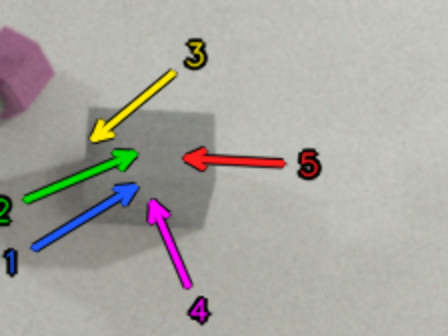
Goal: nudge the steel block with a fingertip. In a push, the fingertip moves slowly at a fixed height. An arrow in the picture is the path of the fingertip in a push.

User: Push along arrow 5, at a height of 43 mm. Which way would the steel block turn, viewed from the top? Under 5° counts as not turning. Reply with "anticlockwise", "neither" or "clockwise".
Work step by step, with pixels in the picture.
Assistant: The push goes from (281, 163) to (187, 158).
In the picture, it goes mostly left.
The center of mass is at (146, 169). Projected to the push's height, it's at (148, 156).
The push's line passes through the center of mass.
Pushing left, through the center of mass, slides it with almost no turn.
Answer: neither
